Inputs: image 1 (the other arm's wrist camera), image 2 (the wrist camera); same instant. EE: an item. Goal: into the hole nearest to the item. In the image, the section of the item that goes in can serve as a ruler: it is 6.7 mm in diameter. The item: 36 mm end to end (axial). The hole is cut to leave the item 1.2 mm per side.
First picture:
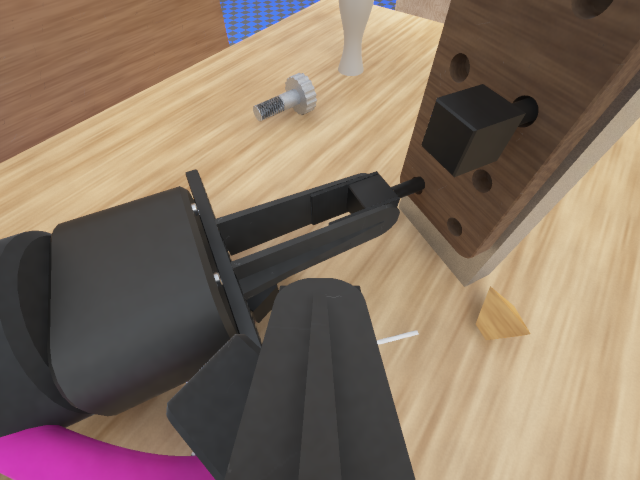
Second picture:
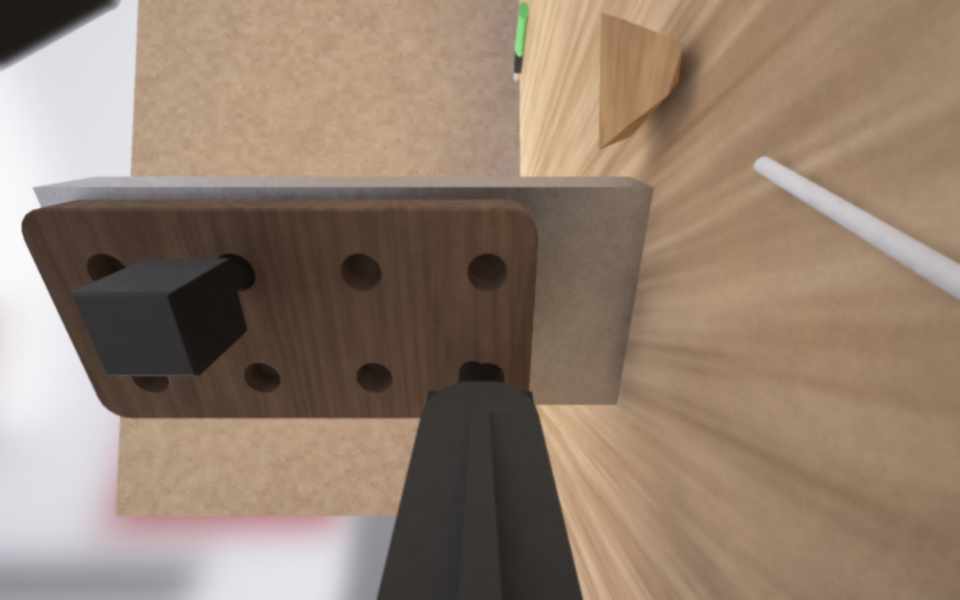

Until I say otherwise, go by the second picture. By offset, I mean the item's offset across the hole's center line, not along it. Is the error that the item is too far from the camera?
No

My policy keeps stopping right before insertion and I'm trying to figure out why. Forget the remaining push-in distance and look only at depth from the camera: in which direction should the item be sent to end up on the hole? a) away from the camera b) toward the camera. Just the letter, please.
a

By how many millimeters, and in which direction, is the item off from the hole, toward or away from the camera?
2 mm toward the camera

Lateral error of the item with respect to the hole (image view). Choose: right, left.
Left

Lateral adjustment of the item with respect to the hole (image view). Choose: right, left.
Right
